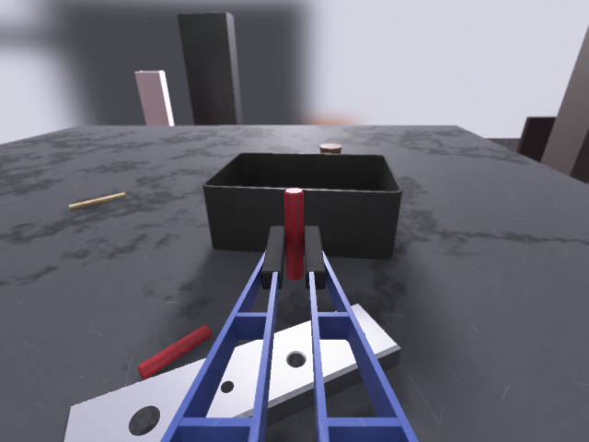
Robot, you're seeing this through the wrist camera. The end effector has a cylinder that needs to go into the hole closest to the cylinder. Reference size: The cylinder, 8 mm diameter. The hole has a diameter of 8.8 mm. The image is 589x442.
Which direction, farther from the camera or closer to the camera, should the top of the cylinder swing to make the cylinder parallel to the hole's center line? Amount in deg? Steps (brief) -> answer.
If it were straight, the cylinder would be seen about 53° from end-on
It's seen about 56° from end-on
Its top leans 56 - 53 = 3° farther from the camera, so its bottom points closer to the camera
Answer: Closer, 3°
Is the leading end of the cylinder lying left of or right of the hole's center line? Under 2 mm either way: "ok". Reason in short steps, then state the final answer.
Bottom at (295, 276), hole at (296, 359)
Gap along the axis ≈ 46.4 mm
Pushed straight in, it lands at (296, 348)
Its miss has a component of 0.6 px right
Scale that way ≈ 1.94 px/mm
Offset = 0.6 / 1.94 = 0.3 mm
Answer: ok
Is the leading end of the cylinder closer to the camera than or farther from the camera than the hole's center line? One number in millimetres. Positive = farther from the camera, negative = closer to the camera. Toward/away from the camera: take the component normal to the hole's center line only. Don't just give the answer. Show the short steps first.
Bottom at (295, 276), hole at (296, 359)
Gap along the axis ≈ 46.4 mm
Pushed straight in, it lands at (296, 348)
Its miss has a component of 10.7 px farther from the camera
Scale that way ≈ 1.62 px/mm
Offset = 10.7 / 1.62 = 6.6 mm
Answer: 6.6
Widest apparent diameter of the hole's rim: 17 px
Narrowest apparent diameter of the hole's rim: 15 px
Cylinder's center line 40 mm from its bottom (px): (293, 192)
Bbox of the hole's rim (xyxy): [287, 351, 304, 366]
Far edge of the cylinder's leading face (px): (295, 272)
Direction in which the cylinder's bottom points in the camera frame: [0.01, 0.92, 0.40]
